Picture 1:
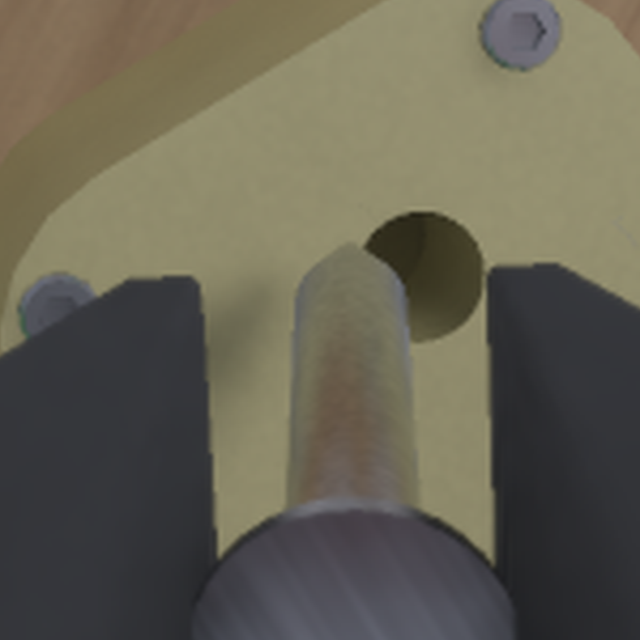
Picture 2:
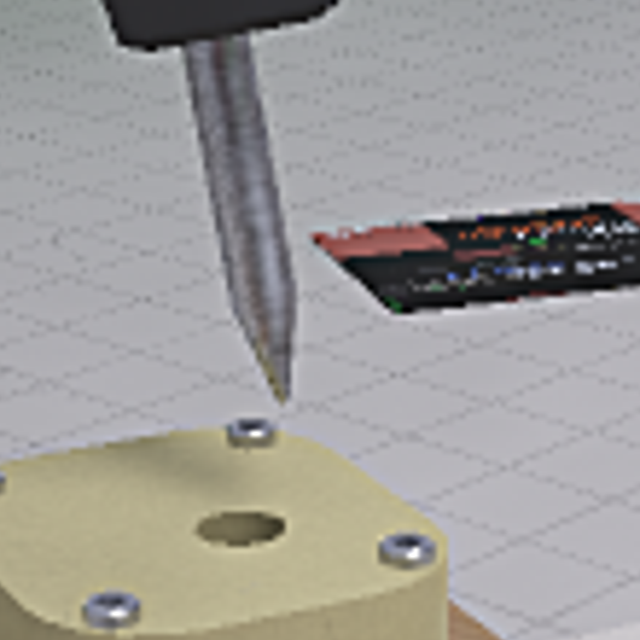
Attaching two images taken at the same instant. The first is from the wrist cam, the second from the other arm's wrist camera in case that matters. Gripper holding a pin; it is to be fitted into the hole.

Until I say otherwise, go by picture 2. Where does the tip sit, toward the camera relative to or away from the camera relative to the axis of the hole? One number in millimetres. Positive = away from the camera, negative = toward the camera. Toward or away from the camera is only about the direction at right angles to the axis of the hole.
5
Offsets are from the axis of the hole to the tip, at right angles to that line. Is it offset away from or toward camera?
Away
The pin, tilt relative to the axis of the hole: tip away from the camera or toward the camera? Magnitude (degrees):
12° toward
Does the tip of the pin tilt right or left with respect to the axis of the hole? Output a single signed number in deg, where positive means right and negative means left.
9
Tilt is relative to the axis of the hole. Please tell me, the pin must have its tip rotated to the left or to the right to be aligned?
To the left.
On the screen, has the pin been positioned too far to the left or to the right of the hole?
It has been positioned too far to the right.
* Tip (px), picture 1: x=350, y=248
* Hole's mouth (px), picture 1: x=420, y=276
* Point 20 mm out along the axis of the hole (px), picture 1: x=509, y=344
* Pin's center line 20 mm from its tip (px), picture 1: x=351, y=395
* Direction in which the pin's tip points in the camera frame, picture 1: [0.04, -0.25, 0.97]
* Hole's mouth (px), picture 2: x=240, y=528
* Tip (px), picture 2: x=283, y=402
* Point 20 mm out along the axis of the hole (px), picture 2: x=233, y=296
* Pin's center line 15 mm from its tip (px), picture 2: x=249, y=223
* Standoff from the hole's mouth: 9 mm
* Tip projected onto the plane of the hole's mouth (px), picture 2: x=286, y=502
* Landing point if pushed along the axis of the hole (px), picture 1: x=319, y=223
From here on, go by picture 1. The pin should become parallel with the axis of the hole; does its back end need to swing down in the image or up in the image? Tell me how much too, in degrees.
11° up
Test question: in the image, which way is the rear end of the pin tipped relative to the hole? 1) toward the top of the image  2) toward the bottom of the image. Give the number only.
2
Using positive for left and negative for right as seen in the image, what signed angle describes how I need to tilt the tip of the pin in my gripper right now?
11°
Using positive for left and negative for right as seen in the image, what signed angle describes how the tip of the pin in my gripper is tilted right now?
-11°
